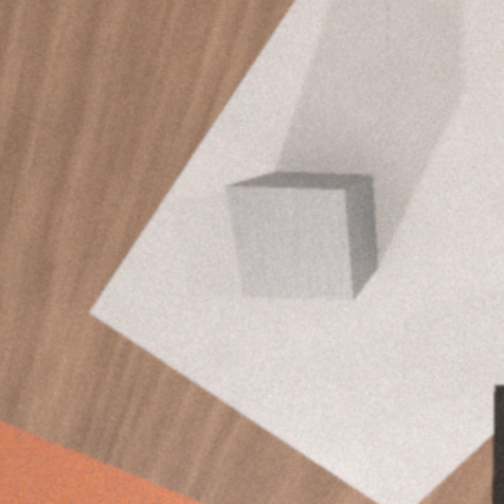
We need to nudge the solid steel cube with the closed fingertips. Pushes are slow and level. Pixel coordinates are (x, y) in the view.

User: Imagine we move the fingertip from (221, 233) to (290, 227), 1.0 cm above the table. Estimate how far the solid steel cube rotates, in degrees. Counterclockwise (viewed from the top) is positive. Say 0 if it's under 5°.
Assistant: 0
